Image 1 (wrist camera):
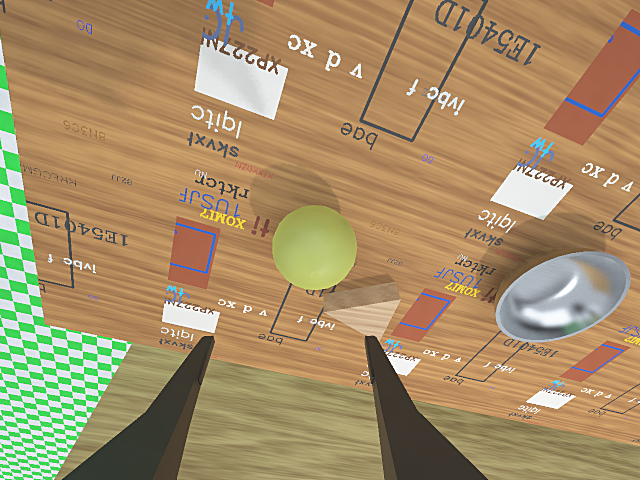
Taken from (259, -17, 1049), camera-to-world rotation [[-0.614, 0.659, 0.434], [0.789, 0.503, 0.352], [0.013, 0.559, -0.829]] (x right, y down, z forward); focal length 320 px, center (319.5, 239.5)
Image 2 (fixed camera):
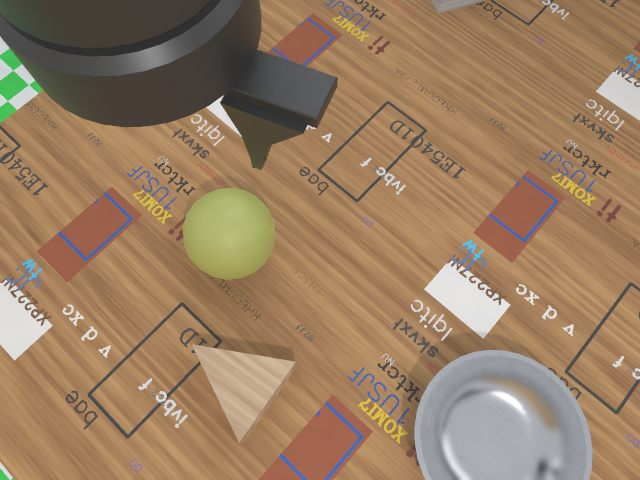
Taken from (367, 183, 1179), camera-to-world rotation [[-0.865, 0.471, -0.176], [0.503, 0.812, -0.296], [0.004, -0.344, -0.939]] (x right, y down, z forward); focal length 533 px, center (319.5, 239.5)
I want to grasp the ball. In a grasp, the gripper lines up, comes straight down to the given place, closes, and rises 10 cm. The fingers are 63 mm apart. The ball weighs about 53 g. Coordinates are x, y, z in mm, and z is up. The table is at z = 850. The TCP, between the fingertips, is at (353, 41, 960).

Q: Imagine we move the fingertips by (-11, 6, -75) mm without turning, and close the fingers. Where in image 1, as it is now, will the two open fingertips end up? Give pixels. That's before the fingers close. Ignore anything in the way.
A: (263, 231) and (367, 232)

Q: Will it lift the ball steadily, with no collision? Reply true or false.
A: false
